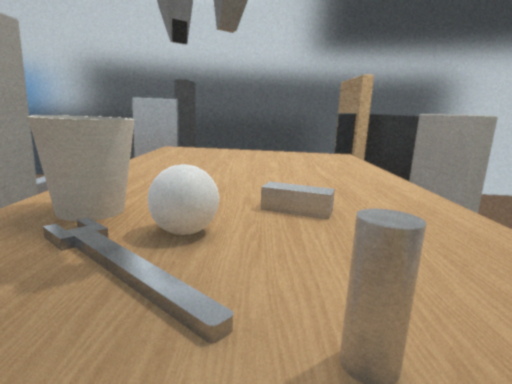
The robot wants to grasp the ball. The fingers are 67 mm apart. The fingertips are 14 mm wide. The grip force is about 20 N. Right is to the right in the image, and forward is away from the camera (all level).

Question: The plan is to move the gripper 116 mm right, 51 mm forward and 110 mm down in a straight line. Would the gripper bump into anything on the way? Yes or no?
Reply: No
